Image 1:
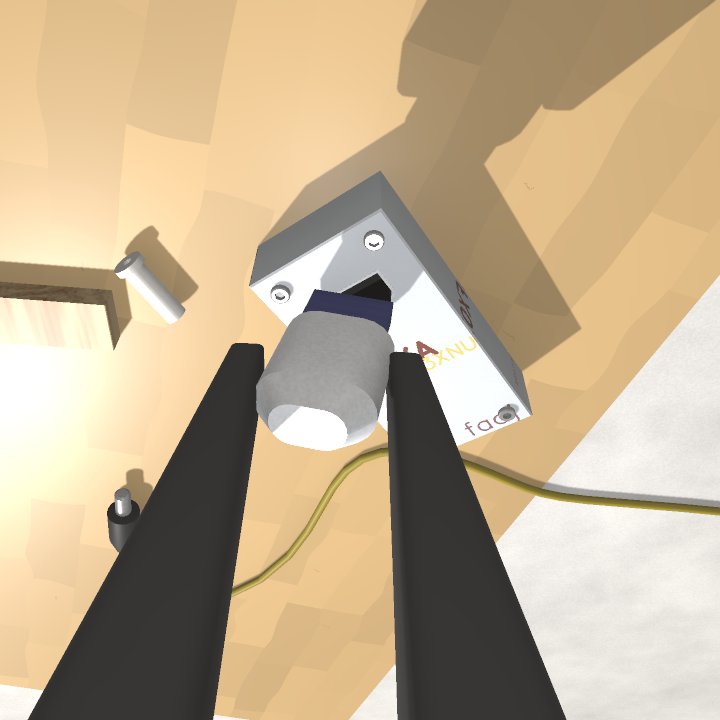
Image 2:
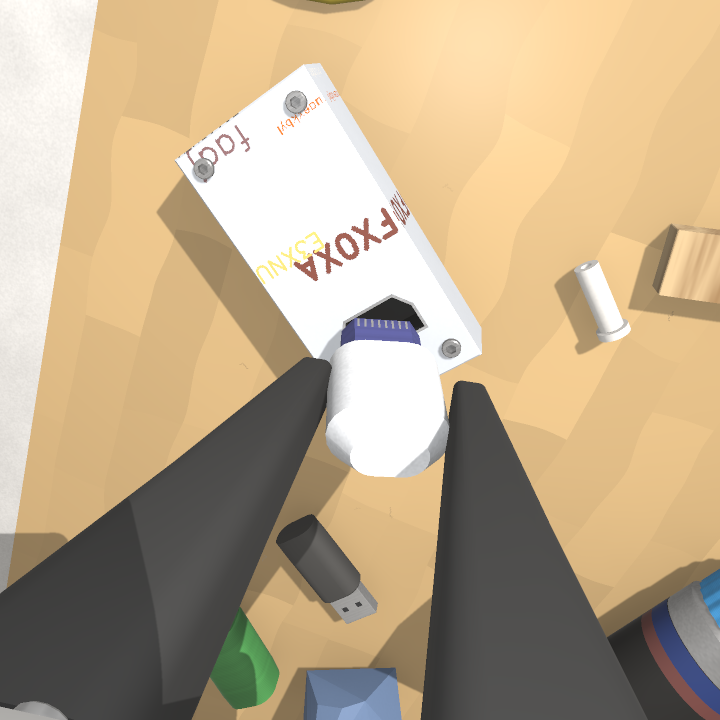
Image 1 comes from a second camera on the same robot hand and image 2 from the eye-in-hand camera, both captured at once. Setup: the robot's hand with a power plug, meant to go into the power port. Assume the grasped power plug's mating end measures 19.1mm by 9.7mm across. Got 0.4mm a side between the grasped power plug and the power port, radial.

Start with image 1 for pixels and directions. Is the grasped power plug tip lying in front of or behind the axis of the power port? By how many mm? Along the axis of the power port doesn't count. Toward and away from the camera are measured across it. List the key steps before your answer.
Image 1: tip at [352, 312], power port at [355, 306]
Image 2: tip at [380, 336], power port at [379, 327]
Let g be the gap along the axis, d the offset away from image 1's camera, and s the offset to the right in image 1
s ≈ -0.6 mm
In image 1 it looks 1.6 mm out along the axis: 0.61 g + 0.8 d = 1.6
In image 2 it looks 2.1 mm out along the axis: 0.39 g - 0.9 d + 0.22 s = 2.1
Solving: g = 3.7 mm, d = -0.9 mm
=> In front, 0.9 mm
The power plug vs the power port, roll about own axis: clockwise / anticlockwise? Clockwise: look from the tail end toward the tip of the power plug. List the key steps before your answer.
Across its tip, its midline runs from [313, 306] to [391, 319]
Matched to the power port, that would run from [320, 328] to [385, 296]
So it's rolled about 38° clockwise
=> Clockwise
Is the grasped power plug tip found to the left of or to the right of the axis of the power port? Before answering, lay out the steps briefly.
Tip at [352, 312], power port at [355, 306]
Gap along the axis ≈ 3.8 mm
Pushed straight in, it lands at [352, 303]
Its miss has a component of 2.6 px to the left
Scale that way ≈ 4.08 px/mm
Offset = 2.6 / 4.08 = 0.6 mm
=> Left
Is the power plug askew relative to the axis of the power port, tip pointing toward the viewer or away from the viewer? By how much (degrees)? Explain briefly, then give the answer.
Tip at [352, 312]
30 mm back along its center line: [324, 383]
If it were straight, that would be at [349, 401]
The difference has a component of 14.6 px toward the viewer
At about 3.46 px/mm, that's 14.6 / 3.46 = 4.2 mm
Its tail end leans asin(4.2 / 30) = 8° that way, so its tip points away from the viewer
=> Away, 8°
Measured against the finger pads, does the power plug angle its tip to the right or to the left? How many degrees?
Right, 11°
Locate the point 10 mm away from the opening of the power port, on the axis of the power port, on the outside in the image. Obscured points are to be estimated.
[354, 331]
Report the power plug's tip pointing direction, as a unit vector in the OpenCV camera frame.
[0.18, -0.54, 0.82]
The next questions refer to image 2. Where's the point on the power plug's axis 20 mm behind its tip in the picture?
[384, 383]
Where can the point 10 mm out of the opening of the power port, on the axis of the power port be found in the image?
[374, 343]
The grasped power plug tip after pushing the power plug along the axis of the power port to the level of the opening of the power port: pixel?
[382, 330]
